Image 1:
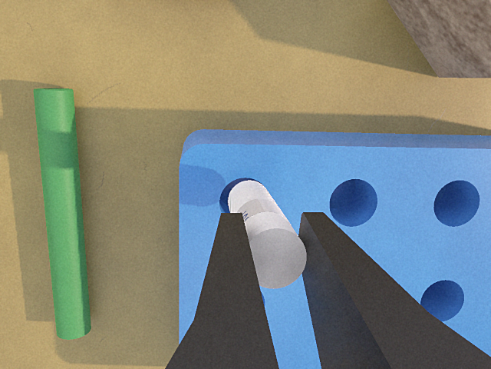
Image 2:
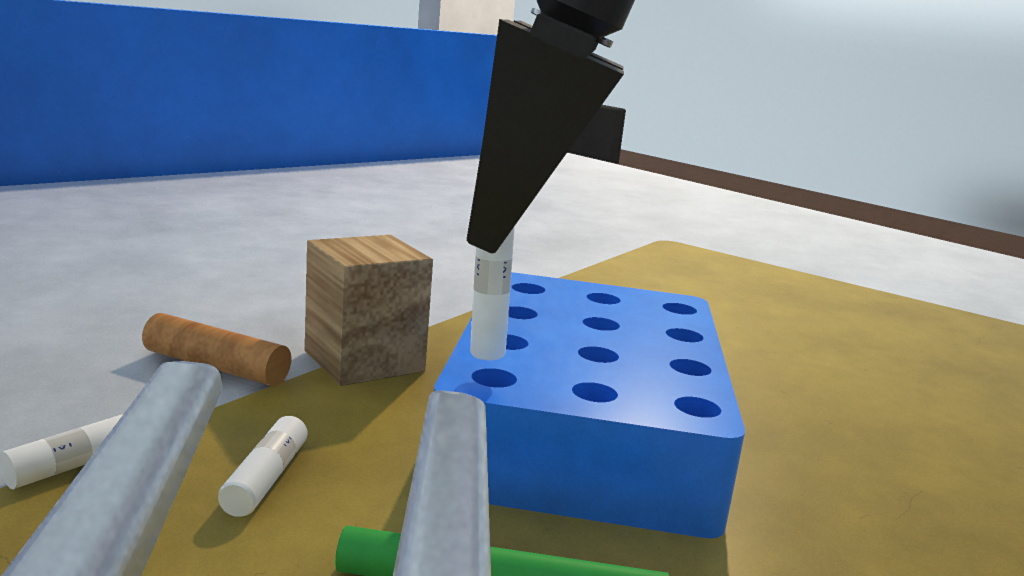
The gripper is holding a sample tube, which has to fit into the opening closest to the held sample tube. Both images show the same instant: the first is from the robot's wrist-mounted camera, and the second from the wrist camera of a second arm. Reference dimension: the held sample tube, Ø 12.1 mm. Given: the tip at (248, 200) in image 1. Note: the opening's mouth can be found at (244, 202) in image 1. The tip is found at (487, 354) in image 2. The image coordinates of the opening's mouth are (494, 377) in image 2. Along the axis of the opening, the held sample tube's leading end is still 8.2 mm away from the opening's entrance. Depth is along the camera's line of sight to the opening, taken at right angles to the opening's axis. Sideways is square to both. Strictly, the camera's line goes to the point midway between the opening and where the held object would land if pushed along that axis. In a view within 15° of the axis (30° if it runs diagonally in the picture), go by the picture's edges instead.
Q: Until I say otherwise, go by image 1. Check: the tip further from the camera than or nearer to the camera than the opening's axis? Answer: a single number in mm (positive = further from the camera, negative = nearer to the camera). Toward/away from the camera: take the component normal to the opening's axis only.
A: -2.7
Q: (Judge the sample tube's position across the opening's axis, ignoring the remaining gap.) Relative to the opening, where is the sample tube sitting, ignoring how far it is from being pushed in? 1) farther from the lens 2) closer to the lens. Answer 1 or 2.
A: 2
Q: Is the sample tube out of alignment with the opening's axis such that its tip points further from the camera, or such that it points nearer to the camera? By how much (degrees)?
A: Further, 1°
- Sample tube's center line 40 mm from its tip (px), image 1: (270, 247)
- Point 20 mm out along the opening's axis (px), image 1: (252, 223)
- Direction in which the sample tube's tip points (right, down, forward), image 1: [-0.10, -0.21, 0.97]
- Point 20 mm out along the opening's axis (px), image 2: (499, 322)
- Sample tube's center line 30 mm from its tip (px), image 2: (493, 269)
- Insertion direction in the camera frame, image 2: [-0.10, 0.95, 0.30]
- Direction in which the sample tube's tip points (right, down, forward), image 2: [-0.07, 0.95, 0.30]
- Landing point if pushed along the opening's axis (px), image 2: (485, 376)
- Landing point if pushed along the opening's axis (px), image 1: (245, 193)
